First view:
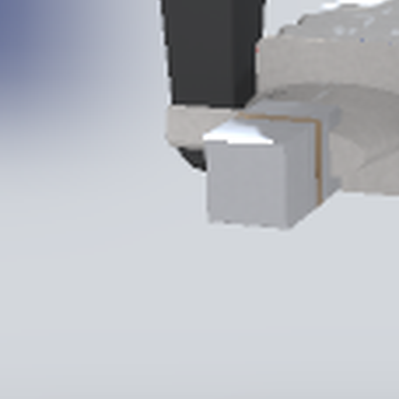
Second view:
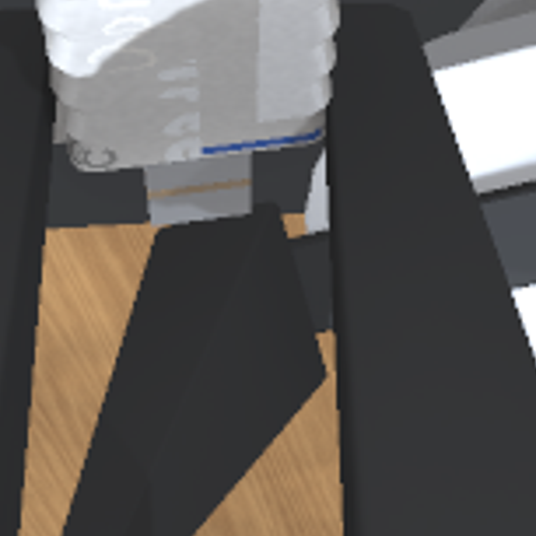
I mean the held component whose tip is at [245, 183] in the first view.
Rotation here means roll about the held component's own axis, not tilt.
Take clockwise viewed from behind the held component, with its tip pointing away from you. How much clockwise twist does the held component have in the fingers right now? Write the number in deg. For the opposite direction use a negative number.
-7
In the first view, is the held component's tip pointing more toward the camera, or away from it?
Toward
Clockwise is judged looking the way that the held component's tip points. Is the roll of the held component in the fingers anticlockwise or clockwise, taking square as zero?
Anticlockwise
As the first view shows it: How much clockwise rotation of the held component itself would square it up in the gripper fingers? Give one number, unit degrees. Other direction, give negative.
-7
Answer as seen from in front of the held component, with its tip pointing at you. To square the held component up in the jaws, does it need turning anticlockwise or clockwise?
Anticlockwise
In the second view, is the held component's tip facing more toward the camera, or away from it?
Away
